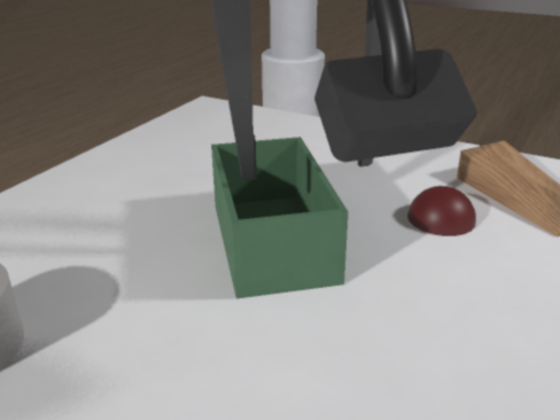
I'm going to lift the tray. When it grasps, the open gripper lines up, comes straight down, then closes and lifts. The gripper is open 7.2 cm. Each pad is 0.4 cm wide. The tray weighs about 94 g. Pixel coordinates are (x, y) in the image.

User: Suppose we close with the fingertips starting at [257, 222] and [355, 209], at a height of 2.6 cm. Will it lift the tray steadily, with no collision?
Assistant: Yes
